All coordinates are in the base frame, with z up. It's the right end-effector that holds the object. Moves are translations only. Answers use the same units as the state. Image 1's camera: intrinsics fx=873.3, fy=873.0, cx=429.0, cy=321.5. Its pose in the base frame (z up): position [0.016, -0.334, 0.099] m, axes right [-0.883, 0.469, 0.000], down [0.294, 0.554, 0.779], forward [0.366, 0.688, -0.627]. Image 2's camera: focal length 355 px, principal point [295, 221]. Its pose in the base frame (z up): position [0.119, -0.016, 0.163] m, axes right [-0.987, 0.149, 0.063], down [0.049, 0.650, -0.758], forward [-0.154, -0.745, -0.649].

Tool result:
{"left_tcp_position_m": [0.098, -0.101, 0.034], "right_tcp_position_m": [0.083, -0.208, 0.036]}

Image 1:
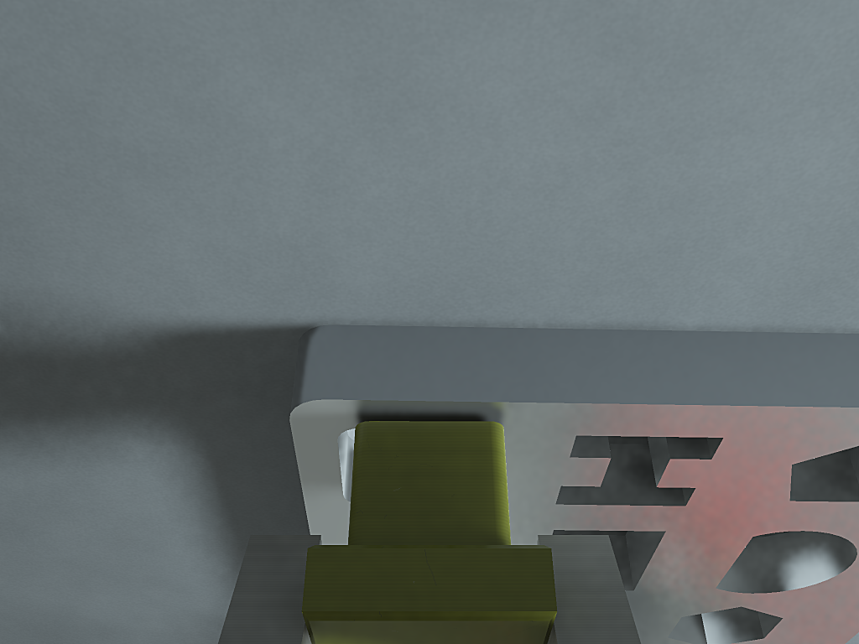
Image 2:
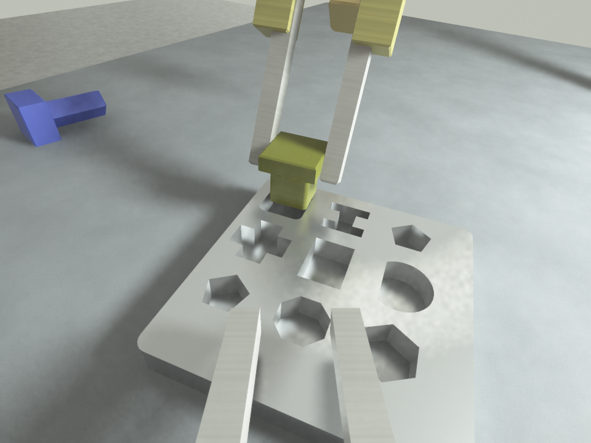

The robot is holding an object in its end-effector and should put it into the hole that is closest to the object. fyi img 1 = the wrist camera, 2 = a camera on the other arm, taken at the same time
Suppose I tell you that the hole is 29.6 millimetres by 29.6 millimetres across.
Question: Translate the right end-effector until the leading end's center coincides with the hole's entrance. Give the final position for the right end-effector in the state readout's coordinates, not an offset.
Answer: [0.088, -0.203, 0.034]
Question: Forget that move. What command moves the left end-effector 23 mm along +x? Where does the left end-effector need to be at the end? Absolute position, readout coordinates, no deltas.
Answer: [0.121, -0.101, 0.034]
